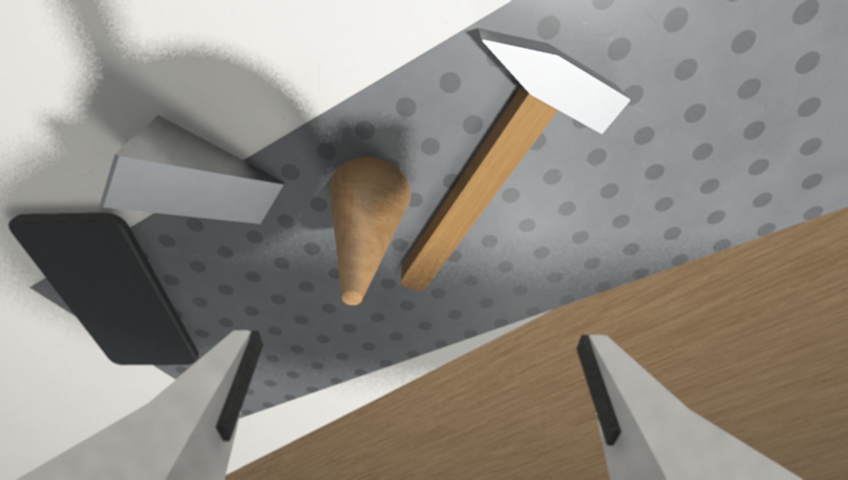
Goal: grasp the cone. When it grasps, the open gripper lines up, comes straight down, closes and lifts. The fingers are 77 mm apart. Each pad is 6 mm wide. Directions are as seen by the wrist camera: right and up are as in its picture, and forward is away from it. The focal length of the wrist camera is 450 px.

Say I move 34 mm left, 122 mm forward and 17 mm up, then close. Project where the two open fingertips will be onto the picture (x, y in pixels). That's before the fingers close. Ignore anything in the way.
(282, 253) and (431, 255)

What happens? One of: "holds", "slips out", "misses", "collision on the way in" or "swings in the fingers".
holds

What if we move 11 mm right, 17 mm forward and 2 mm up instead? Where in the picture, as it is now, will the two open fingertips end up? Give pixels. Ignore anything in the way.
(322, 315) and (596, 319)

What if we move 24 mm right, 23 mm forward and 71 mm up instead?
(371, 78) and (632, 82)
